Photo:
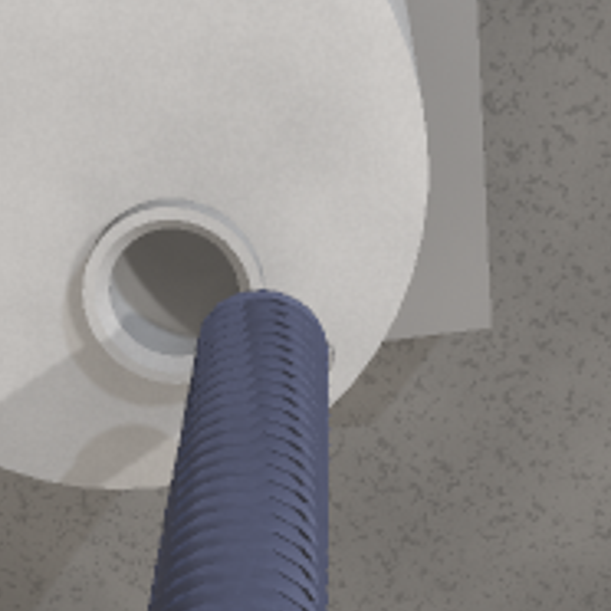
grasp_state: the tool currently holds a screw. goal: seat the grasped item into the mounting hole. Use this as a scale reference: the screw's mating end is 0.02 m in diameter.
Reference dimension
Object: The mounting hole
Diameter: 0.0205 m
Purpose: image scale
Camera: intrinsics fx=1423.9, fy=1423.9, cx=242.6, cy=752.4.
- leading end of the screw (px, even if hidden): (262, 351)

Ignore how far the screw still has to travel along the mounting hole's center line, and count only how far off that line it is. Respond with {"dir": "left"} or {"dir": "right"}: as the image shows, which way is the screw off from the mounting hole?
{"dir": "right"}

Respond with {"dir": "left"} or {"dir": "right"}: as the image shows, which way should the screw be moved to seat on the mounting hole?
{"dir": "left"}
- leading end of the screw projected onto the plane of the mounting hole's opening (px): (266, 309)
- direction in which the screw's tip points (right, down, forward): [0.05, -0.64, 0.77]
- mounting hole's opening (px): (173, 298)
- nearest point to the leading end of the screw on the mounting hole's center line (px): (163, 340)
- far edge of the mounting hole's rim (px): (164, 360)
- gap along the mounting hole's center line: 15 mm
